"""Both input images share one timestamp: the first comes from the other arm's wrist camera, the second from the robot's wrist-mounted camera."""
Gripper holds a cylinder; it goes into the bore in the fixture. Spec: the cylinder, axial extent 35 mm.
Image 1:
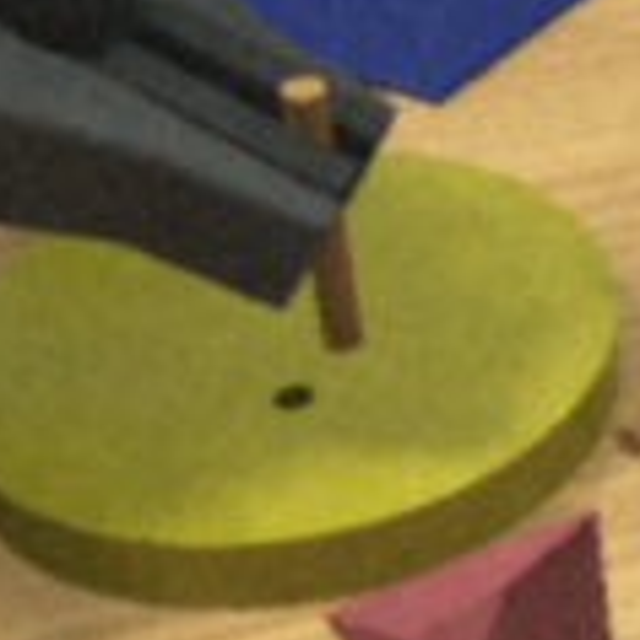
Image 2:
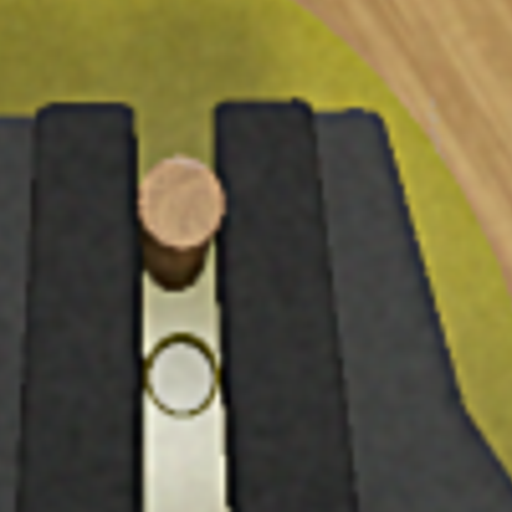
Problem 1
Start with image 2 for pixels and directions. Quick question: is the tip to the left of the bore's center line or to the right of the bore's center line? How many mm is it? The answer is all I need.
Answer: left, 0.5 mm

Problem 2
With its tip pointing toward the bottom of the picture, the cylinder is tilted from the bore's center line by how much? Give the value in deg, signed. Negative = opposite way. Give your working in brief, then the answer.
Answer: Tip at (173,257)
30 mm back along its center line: (179,211)
If it were straight, that would be at (174,211)
The difference has a component of 0.3 px toward the bottom of the picture
At about 18.73 px/mm, that's 0.3 / 18.73 = 0.0 mm
Its top leans asin(0.0 / 30) = 0° that way
So: 0

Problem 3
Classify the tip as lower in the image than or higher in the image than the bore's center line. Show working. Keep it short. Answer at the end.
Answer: Tip at (173,257), bore at (182,374)
Gap along the axis ≈ 8.8 mm
Pushed straight in, it lands at (173,267)
Its miss has a component of 107.3 px toward the top of the picture
Scale that way ≈ 14.64 px/mm
Offset = 107.3 / 14.64 = 7.3 mm
So: higher

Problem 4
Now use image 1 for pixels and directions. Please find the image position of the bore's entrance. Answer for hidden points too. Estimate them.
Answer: (292,395)

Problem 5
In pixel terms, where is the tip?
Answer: (343,340)

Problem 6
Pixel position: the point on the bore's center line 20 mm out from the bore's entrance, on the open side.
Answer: (268,260)

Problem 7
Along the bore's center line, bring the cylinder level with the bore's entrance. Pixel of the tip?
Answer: (352,398)
